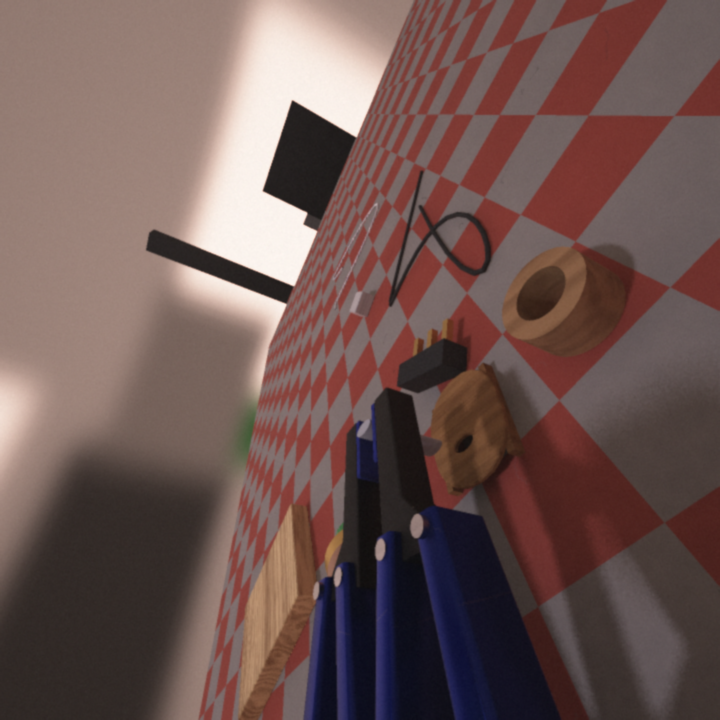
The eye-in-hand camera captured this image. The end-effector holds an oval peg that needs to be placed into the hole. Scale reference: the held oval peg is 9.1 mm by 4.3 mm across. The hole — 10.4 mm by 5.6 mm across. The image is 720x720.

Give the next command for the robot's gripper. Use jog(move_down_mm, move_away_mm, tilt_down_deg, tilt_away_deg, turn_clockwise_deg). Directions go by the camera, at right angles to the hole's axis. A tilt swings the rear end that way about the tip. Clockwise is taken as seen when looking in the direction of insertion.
jog(-4.7, 0.0, 0, 0, 0)
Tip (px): (434, 448)
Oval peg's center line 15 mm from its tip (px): (398, 438)
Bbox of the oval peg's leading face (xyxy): [427, 440, 442, 456]
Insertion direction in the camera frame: [0.89, 0.32, 0.33]
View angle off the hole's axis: 52 degrees
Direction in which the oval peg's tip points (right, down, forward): [0.89, 0.32, 0.33]
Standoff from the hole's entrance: 11.4 mm
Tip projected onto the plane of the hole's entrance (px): (459, 455)
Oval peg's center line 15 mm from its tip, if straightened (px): (398, 438)
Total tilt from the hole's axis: 0 degrees
